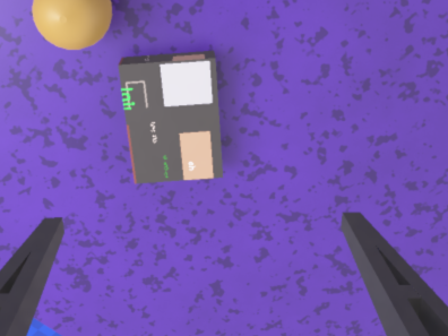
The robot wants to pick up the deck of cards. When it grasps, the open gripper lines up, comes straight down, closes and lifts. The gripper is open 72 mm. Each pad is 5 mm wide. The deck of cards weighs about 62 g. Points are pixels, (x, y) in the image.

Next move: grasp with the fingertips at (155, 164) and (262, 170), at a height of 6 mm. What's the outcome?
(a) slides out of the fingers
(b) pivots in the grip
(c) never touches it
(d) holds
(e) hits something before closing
e
